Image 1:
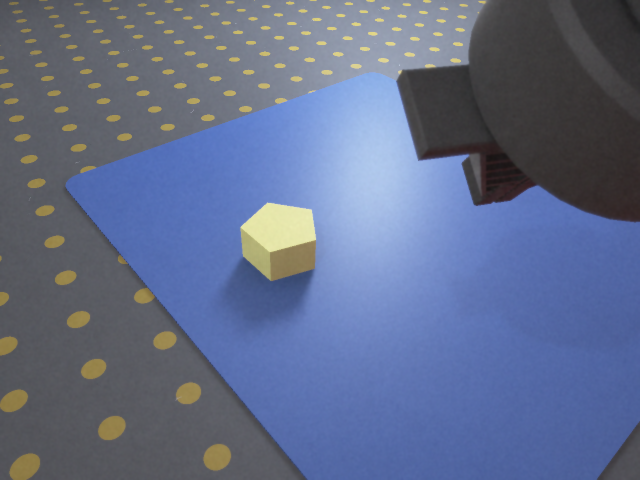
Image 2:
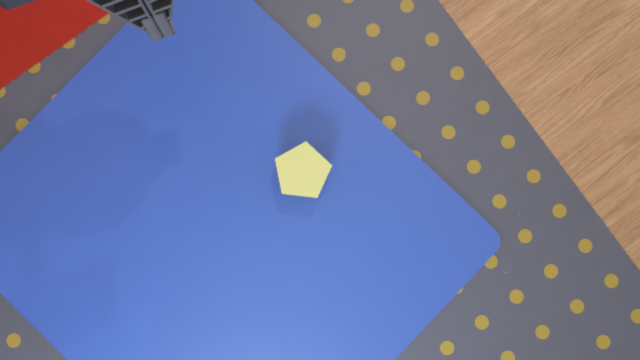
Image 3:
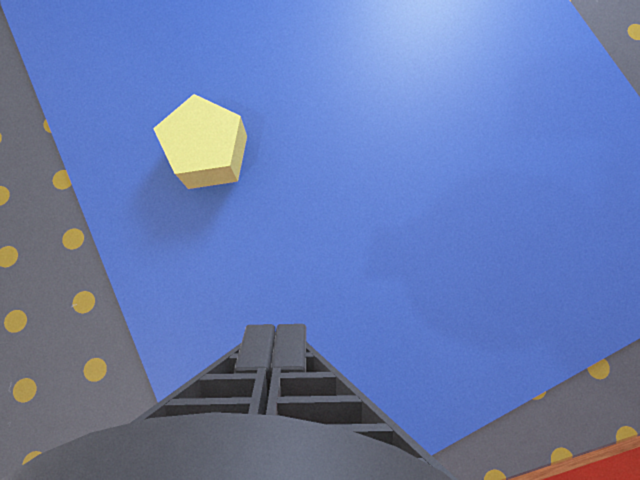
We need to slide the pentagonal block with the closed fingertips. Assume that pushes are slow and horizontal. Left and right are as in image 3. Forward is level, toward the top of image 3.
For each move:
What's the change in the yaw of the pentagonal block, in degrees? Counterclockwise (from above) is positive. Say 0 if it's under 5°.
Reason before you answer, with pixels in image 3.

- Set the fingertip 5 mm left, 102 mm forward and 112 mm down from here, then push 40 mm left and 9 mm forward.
Center of mass: (204, 144)
Path: (288, 161) to (219, 145)
Looking along the push, its line passes 1 mm left of the center of mass.
That leaves almost no lever to turn it.
Answer: 0
